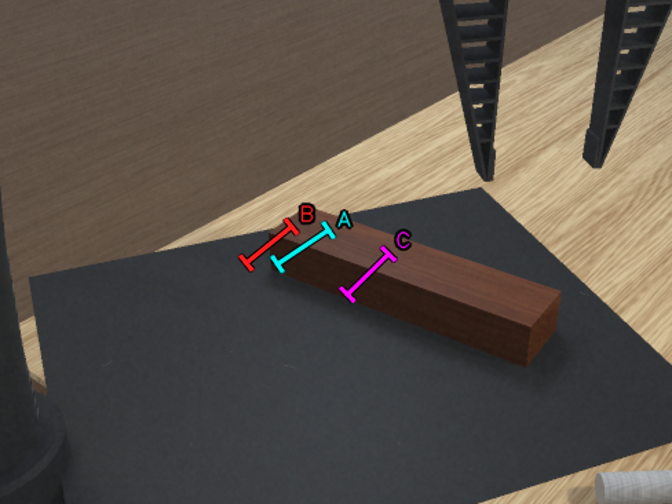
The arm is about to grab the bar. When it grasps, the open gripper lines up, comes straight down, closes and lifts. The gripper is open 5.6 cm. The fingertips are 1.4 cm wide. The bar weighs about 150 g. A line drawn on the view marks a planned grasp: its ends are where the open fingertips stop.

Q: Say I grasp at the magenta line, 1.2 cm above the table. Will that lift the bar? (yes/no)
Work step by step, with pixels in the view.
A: Open fingertips: [347, 294] and [388, 254]
Way in: clear.
The fingers overlap it by 1.9 cm from their tips.
Width at the pads: 4.3 cm
Once gripped, the pads press on it head-on.
Weight: about 150 g
Center of mass: [406, 279], 2.8 cm horizontally from the middle of where it's gripped
The pads can hold that.
Answer: yes
